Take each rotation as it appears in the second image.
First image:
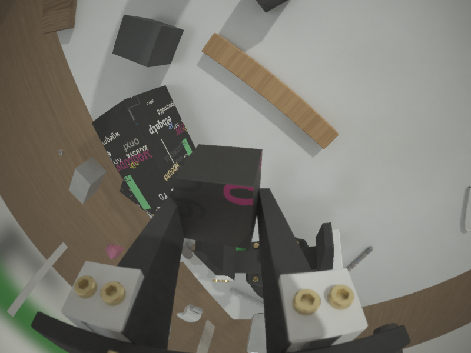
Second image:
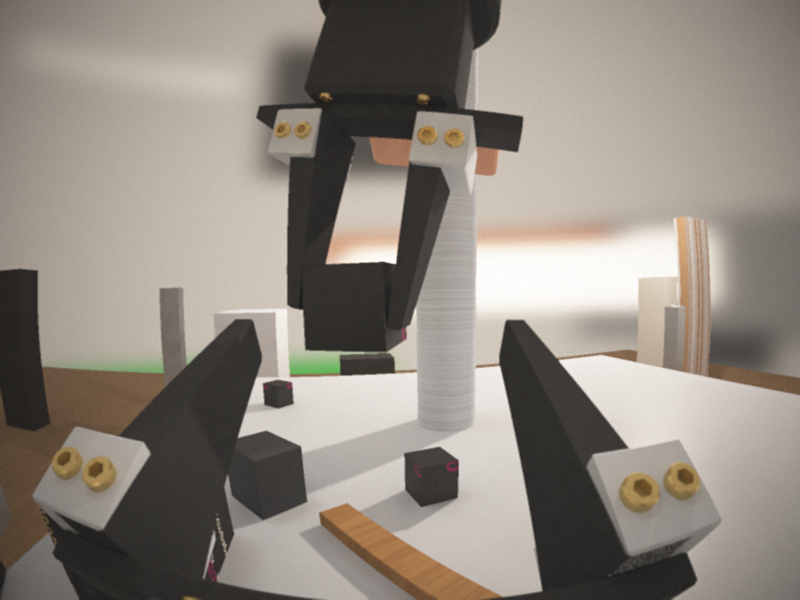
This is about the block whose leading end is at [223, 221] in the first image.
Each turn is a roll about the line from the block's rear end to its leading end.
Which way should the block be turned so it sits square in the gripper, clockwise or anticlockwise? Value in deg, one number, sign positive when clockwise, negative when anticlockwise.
11
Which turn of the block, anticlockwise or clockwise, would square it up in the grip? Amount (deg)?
Clockwise, 11°
